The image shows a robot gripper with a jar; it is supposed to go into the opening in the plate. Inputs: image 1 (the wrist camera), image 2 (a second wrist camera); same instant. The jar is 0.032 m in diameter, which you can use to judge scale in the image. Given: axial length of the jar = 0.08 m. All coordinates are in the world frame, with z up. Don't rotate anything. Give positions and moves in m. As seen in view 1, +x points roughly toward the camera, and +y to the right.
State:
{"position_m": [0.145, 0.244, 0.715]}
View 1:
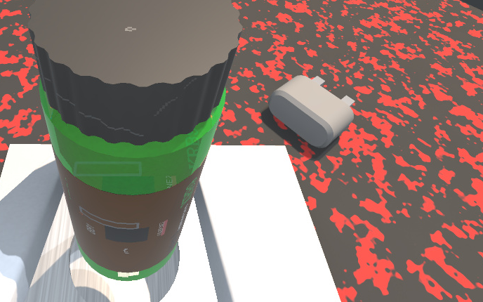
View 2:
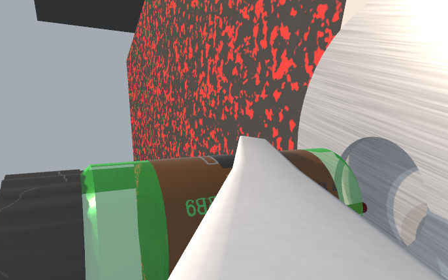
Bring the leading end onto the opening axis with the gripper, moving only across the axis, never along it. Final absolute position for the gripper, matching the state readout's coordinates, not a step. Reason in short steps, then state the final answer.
Now at [0.145, 0.244, 0.715]
Move by [0.001, -0.001, 0.000]
x: 0.145 + 0.001 = 0.146
y: 0.244 - 0.001 = 0.243
z: 0.715 + 0.000 = 0.715
So: [0.146, 0.243, 0.715]
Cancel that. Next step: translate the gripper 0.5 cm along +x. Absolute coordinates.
[0.150, 0.244, 0.715]
